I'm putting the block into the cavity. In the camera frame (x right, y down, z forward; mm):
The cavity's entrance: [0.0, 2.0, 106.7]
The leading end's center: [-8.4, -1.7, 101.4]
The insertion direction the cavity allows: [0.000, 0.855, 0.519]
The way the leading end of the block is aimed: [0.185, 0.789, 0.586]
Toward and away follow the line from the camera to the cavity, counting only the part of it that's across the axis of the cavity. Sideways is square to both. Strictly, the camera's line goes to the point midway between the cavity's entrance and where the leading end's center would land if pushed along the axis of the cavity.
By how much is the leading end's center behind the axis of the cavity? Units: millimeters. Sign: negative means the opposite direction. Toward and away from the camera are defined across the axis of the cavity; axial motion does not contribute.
-2.2
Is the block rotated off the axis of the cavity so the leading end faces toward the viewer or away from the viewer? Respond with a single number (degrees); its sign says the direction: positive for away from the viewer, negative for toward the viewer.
5
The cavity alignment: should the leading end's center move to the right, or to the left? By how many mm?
Right, 8.5 mm
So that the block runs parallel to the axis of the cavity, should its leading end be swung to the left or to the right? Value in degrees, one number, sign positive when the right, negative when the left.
-11
